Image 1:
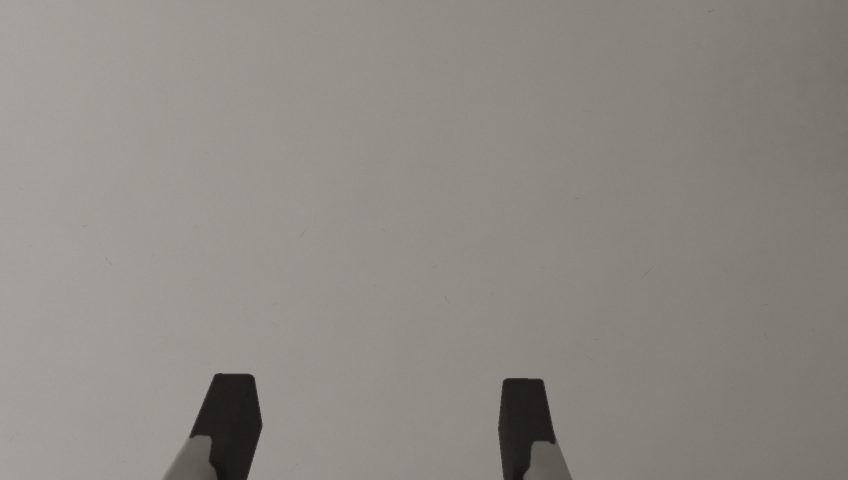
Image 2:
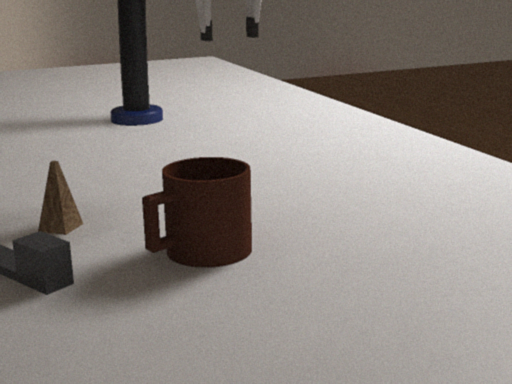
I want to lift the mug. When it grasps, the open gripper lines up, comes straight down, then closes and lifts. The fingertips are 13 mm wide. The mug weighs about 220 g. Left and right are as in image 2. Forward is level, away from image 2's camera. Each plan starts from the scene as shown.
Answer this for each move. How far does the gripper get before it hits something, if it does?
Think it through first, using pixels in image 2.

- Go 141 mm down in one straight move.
Path of the gripper's tip: (229, 38) to (233, 155)
Height above the table: 178 mm to 37 mm
Nothing is in the way.
Answer: All the way

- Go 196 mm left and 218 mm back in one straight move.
Path of the gripper's tip: (229, 38) to (2, 70)
Height above the table: 178 mm to 178 mm
Nothing is in the way.
Answer: All the way

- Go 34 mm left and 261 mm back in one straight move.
Path of the gripper's tip: (229, 38) to (179, 74)
Height above the table: 178 mm to 178 mm
Nothing is in the way.
Answer: All the way
